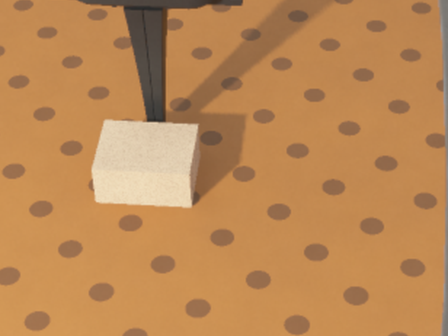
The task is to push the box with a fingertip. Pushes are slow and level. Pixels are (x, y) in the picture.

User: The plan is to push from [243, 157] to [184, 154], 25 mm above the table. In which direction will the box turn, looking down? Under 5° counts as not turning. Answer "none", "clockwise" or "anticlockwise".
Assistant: none
